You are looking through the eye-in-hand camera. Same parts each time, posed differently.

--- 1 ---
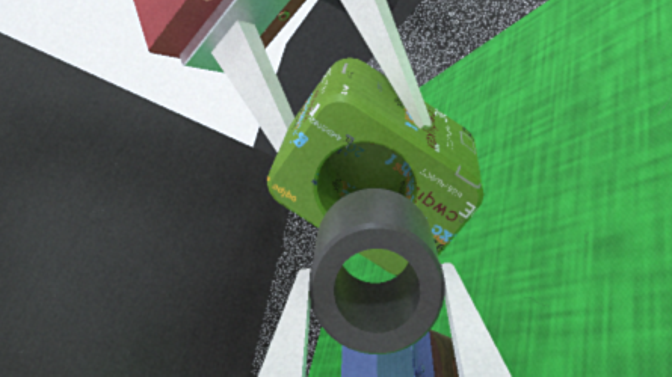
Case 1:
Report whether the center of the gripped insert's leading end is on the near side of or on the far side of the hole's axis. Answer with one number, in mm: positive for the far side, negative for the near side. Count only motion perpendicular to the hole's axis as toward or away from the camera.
-3

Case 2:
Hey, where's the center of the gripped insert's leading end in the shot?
(374, 246)

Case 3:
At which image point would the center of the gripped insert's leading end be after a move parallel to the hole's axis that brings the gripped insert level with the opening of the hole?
(381, 181)

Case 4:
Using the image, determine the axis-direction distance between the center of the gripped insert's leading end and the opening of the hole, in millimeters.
28

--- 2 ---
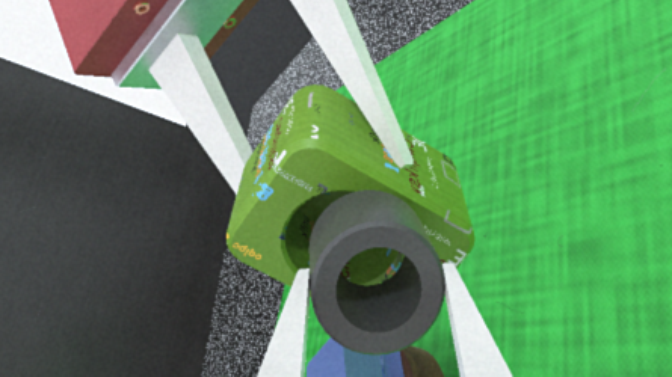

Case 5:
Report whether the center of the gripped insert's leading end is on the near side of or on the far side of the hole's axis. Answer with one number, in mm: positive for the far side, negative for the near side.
-2

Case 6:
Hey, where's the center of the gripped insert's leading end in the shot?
(368, 248)

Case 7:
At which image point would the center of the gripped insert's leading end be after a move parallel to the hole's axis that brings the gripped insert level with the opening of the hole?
(367, 235)

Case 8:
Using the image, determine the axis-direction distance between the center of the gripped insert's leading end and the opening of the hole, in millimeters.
4

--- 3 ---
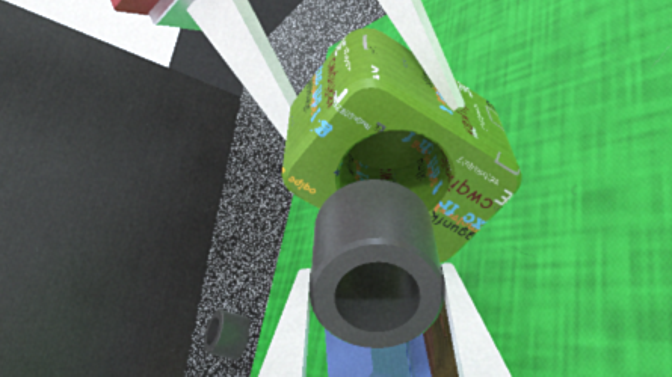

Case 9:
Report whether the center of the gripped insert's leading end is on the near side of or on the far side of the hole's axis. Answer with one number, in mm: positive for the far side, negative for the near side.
+3

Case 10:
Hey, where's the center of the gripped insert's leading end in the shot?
(373, 230)

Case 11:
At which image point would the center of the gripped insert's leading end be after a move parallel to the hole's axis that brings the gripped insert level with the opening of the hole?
(370, 193)

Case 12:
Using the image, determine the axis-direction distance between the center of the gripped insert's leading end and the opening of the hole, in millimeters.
13

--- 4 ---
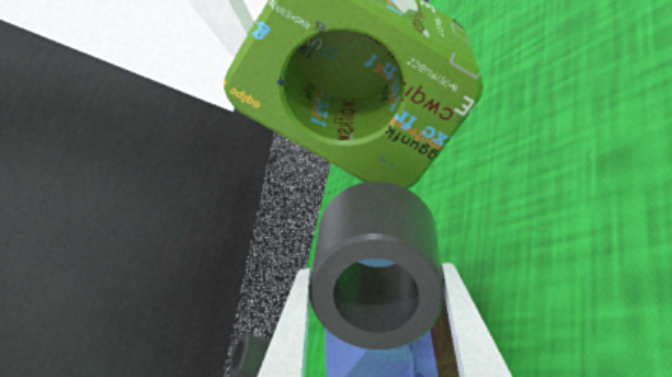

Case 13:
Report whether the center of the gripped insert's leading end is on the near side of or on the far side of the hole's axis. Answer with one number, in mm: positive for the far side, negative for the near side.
+32

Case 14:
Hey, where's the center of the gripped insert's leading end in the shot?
(377, 234)

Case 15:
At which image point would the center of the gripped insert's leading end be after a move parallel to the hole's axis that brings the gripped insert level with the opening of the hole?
(377, 212)

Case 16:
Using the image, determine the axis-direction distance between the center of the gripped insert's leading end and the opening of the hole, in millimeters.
8

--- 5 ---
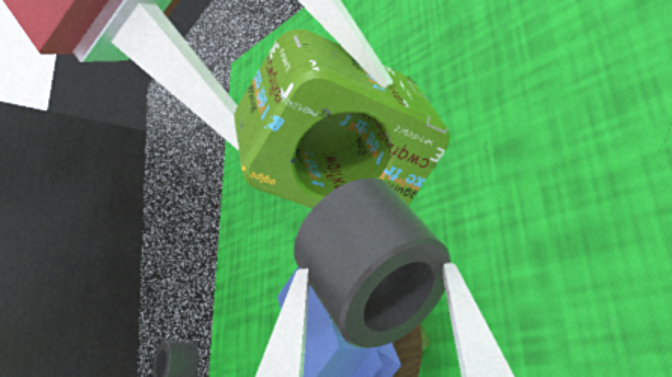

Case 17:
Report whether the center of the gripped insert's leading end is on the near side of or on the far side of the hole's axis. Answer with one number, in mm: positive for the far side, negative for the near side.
-6

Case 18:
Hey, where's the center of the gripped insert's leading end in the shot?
(348, 229)

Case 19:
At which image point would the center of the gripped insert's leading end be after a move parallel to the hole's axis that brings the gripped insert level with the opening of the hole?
(318, 146)

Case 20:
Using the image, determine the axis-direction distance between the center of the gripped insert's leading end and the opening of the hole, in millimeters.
33

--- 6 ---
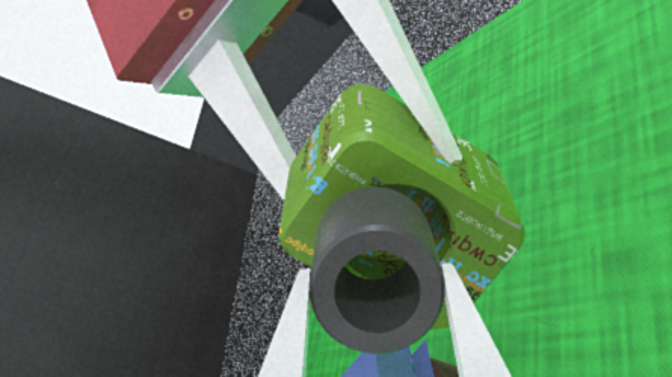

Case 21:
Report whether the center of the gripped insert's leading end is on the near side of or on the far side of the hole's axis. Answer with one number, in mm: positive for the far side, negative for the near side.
-3

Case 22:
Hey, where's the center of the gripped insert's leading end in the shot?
(373, 243)

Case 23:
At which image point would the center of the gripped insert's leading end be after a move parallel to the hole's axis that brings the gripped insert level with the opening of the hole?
(372, 228)

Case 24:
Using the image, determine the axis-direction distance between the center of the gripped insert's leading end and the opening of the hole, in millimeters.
6

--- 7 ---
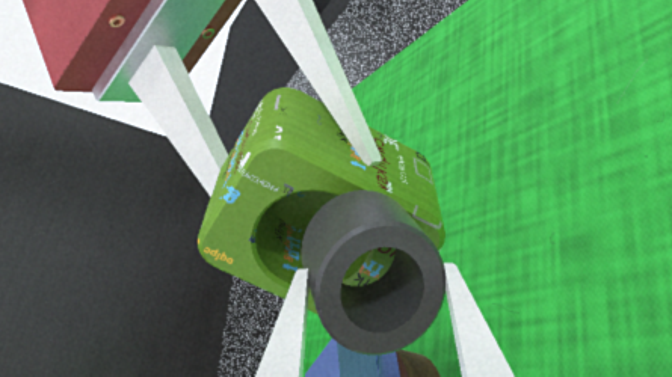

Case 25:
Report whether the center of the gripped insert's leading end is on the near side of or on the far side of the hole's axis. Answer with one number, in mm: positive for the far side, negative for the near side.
-2

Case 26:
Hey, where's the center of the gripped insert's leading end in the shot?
(359, 248)

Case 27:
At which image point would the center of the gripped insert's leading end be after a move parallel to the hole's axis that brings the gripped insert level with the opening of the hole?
(359, 235)

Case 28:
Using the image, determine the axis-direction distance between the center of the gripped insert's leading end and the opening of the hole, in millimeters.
5

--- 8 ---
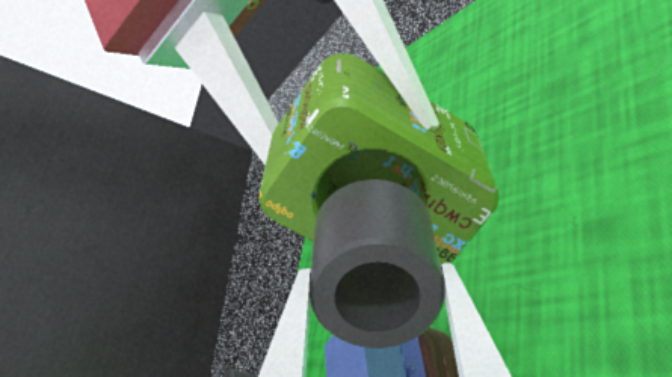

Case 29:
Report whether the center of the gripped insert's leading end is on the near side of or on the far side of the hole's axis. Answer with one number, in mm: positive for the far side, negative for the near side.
0

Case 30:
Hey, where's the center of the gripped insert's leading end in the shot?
(373, 230)

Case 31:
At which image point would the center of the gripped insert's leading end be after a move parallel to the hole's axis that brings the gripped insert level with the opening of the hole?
(371, 201)

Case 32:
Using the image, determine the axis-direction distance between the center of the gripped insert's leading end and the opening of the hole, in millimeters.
11
